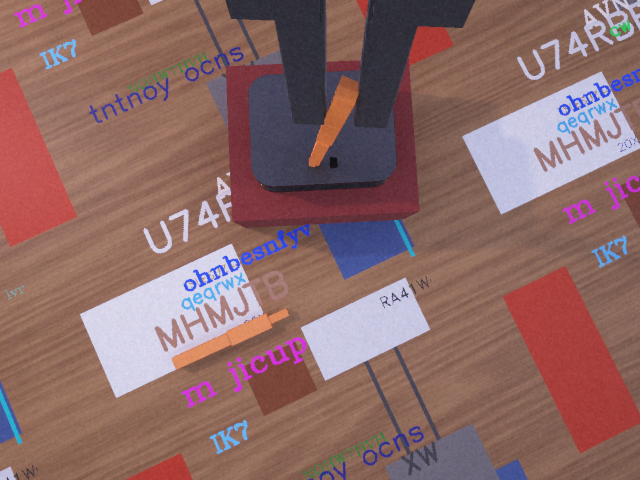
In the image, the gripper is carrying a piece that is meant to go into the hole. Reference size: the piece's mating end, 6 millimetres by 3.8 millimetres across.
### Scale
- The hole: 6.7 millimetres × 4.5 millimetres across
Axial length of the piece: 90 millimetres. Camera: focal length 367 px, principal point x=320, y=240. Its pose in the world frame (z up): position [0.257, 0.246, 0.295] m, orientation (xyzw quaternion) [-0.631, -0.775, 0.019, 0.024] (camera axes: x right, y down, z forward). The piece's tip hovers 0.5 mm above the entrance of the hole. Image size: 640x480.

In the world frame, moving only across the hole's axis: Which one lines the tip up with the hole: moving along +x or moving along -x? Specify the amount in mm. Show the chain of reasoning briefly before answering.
Move right ≈ 12.0 mm, along [-0.12, 0.99, 0.00]
Move farther from the camera ≈ 1.2 mm, along [-0.99, -0.12, 0.00]
x: 12.0 × -0.12 + 1.2 × -0.99 = -2.6 mm
Answer: 2.6 mm -x
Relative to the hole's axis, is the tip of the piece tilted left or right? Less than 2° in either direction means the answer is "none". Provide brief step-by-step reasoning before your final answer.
Tip at x=313, y=162
50 mm back along its center line: x=328, y=131
If it were straight, that would be at x=312, y=132
The difference has a component of 15.3 px right
At about 2.21 px/mm, that's 15.3 / 2.21 = 6.9 mm
Its rear end leans asin(6.9 / 50) = 8° that way, so its tip points left
Answer: left
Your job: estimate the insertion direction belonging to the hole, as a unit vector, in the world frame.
[0.00, 0.00, -1.00]
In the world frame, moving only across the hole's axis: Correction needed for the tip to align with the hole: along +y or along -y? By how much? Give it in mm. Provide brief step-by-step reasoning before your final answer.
Move right ≈ 12.0 mm, along [-0.12, 0.99, 0.00]
Move farther from the camera ≈ 1.2 mm, along [-0.99, -0.12, 0.00]
y: 12.0 × 0.99 + 1.2 × -0.12 = 11.7 mm
Answer: 11.7 mm +y
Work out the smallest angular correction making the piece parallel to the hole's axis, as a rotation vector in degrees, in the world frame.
[8, 2, 0]
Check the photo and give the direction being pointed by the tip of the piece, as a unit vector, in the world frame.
[0.04, -0.13, -0.99]
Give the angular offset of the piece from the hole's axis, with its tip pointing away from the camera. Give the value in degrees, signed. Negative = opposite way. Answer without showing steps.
-1
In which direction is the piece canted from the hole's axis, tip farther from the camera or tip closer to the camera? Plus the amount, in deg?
1° closer
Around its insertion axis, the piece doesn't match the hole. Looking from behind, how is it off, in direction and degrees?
Clockwise by 23°
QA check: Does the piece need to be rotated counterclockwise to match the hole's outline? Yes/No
Yes
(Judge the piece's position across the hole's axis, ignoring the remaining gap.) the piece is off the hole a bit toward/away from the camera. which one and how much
toward, 1.2 mm
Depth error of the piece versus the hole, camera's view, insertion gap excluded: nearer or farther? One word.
nearer
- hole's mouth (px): x=333, y=162
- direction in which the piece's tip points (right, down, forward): [-0.15, 0.07, 0.99]
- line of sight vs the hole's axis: 16°
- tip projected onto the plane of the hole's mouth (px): x=313, y=162
